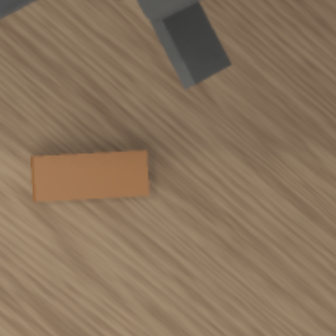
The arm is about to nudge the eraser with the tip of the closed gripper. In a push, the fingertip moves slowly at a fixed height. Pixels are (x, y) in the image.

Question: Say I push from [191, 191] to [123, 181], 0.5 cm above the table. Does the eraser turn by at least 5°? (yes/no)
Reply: no
